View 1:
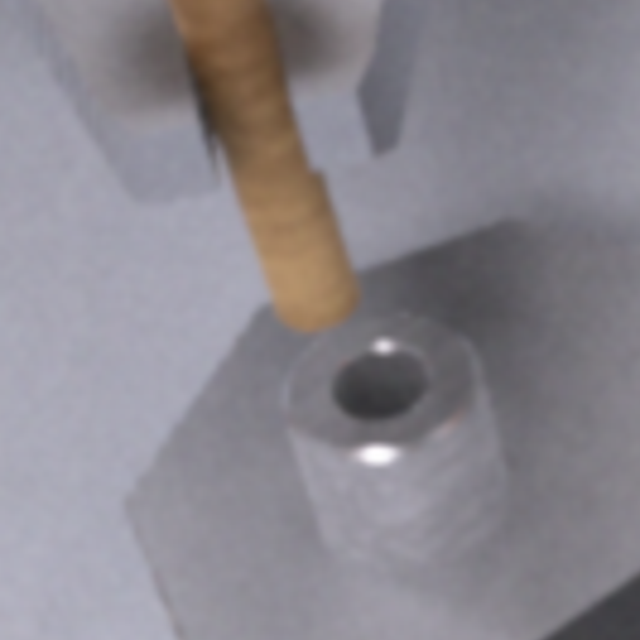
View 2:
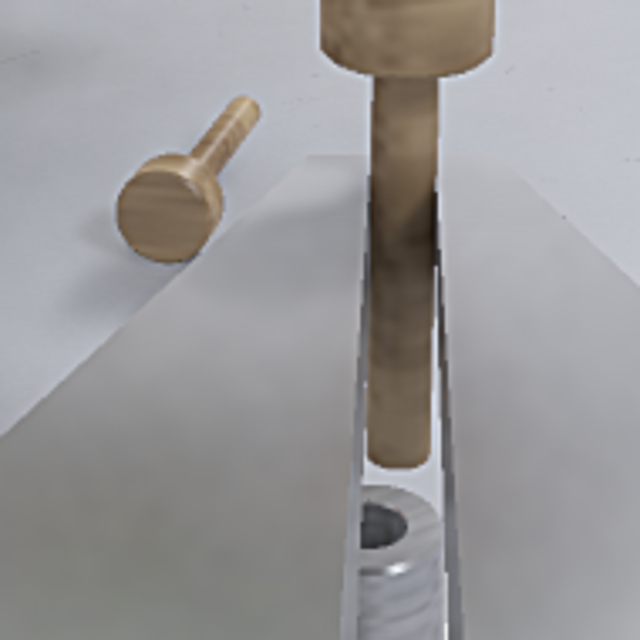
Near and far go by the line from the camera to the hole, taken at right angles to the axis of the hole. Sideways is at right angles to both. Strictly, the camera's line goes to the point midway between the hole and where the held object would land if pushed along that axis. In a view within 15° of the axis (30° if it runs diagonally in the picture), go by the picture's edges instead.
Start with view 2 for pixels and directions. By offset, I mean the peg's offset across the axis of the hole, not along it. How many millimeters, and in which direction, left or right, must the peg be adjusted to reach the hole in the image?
2.2 mm, left

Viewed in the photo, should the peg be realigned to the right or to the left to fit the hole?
Left

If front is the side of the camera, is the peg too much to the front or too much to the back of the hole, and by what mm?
Too much to the front, 1.1 mm.

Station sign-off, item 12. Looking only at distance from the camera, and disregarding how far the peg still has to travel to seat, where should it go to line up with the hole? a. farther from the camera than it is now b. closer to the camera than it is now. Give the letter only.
a

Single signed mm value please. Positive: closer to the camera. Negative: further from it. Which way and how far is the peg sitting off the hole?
1.1
